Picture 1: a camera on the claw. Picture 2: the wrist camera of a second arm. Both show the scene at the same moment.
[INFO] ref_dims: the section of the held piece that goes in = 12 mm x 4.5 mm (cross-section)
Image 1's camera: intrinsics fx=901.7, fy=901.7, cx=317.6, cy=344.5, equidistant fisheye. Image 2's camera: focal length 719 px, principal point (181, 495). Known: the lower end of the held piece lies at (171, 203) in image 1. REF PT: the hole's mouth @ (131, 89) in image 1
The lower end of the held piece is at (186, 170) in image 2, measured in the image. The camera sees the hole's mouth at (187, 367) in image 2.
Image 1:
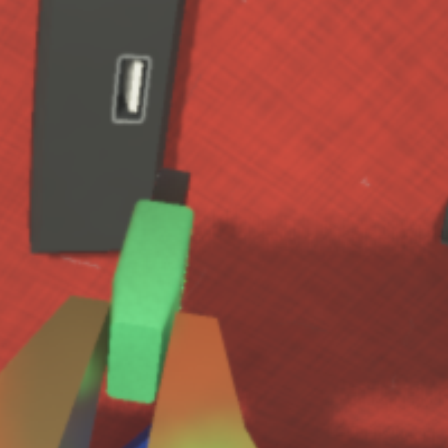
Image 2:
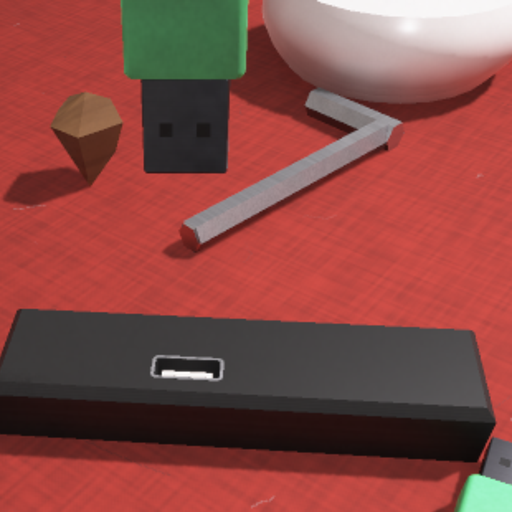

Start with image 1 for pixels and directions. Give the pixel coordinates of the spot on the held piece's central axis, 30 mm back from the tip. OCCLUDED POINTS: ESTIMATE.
(139, 337)
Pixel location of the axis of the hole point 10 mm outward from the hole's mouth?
(138, 114)
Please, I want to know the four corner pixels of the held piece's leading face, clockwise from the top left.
(160, 166), (191, 171), (181, 239), (152, 234)
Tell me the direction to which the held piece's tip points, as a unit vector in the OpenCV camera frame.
[0.00, -0.66, 0.76]
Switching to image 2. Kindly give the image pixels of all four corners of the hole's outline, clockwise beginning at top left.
(156, 357), (220, 360), (219, 378), (153, 375)
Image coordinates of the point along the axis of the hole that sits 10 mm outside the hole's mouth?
(187, 326)
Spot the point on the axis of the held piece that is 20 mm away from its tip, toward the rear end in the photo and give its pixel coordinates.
(185, 5)
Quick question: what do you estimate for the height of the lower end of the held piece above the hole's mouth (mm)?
39.5 mm
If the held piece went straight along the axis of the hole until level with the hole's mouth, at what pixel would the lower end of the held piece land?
(188, 371)
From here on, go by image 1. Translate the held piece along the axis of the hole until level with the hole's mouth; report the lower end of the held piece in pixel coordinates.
(136, 88)
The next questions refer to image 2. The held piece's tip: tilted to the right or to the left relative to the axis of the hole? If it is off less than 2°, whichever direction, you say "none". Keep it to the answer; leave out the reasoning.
none
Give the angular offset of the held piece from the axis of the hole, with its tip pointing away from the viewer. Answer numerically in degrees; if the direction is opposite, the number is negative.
-17
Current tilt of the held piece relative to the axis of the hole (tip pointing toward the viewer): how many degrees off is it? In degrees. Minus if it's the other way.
17
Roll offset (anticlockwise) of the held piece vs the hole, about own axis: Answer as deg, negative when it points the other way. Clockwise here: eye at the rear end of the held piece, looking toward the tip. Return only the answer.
0
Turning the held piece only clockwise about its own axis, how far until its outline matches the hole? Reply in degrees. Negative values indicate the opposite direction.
0
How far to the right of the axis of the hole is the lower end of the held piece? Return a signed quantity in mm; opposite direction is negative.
0.1
